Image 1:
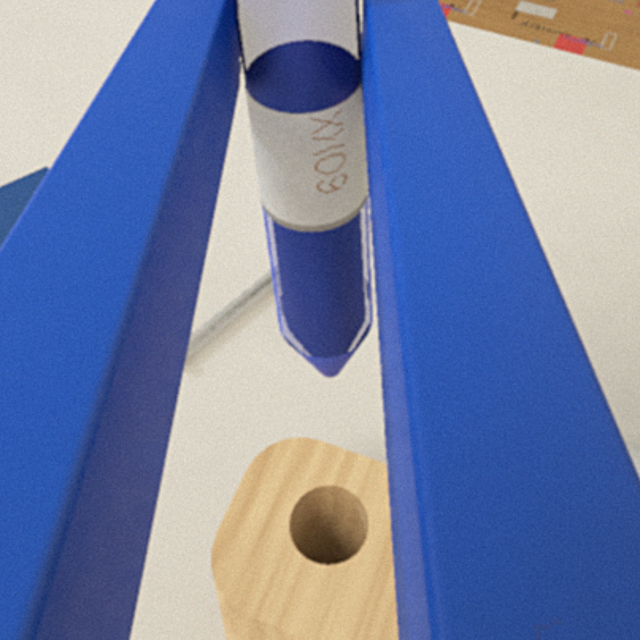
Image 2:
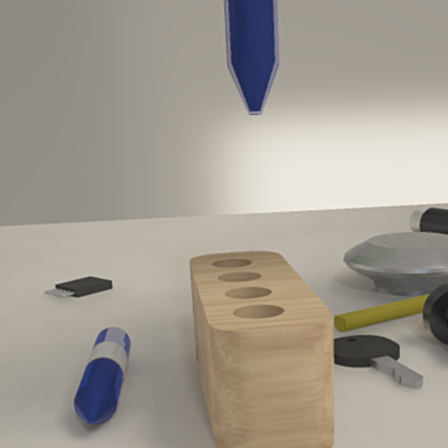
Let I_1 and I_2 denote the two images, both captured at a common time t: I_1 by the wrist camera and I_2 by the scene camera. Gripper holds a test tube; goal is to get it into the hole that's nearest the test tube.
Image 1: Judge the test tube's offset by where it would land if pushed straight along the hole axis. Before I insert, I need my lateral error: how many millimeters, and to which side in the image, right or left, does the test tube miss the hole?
1 mm, right

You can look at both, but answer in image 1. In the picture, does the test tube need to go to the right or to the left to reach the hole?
It needs to go to the left.

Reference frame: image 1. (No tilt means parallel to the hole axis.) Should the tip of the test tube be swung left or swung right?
It should be swung left.

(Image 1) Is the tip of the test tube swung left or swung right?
It's swung right.

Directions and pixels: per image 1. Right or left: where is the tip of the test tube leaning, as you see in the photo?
right

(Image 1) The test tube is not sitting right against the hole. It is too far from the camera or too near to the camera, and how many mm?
Too near to the camera, by 2 mm.
